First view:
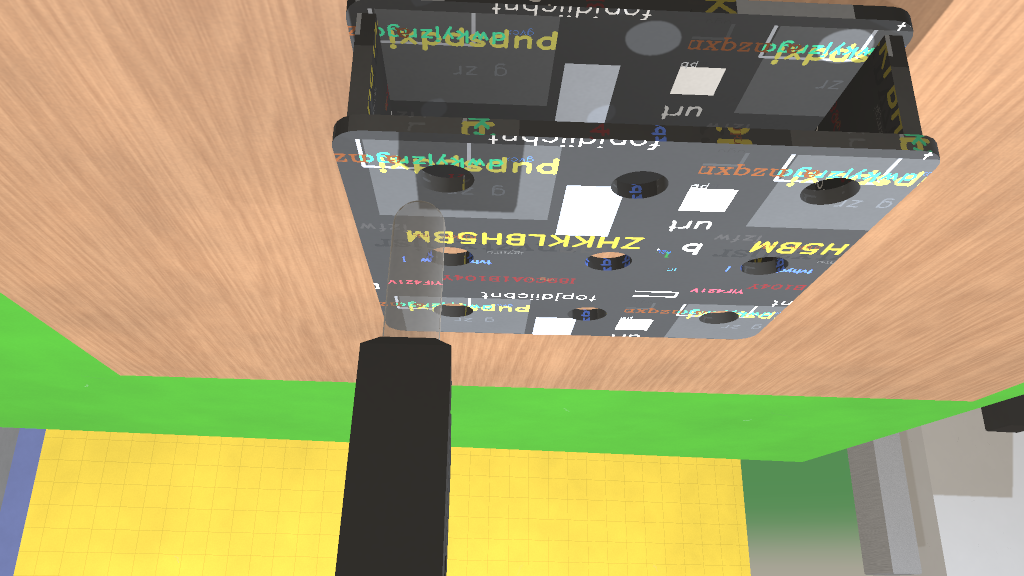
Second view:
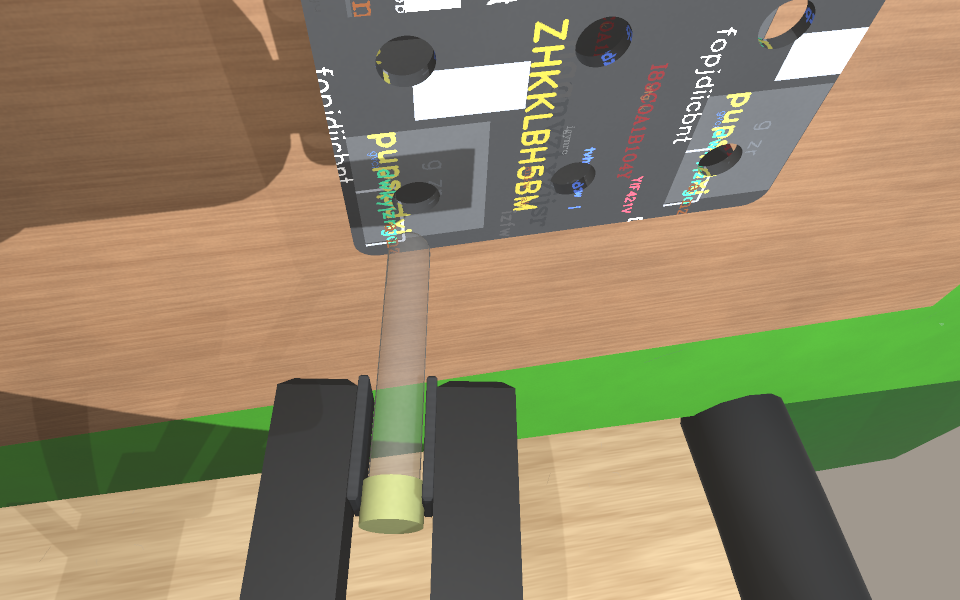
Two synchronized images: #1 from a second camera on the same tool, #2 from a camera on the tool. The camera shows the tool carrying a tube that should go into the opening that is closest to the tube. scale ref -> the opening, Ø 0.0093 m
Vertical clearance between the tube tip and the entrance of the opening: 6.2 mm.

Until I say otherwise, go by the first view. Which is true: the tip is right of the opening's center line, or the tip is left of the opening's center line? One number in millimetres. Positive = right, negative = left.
-3.7
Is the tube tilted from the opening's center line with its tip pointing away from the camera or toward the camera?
away
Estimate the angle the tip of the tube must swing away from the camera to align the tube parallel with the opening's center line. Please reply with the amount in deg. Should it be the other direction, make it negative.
-11
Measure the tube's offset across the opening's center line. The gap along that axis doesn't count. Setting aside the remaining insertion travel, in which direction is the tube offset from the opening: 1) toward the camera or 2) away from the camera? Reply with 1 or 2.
1
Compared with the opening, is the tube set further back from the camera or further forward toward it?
Further forward
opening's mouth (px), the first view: (445,178)
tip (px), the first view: (420,206)
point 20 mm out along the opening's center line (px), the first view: (440,295)
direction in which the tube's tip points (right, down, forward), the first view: [0.00, -0.85, 0.53]
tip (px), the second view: (410,236)
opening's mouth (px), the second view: (416,198)
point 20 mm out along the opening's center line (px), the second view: (432,284)
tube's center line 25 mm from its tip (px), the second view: (402,352)
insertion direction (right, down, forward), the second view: [-0.19, -0.84, 0.51]
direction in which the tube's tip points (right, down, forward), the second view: [0.00, -0.85, 0.53]
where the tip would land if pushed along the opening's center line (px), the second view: (405,211)
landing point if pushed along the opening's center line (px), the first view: (422,171)
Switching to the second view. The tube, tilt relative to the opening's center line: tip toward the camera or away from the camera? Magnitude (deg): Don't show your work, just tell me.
1° away
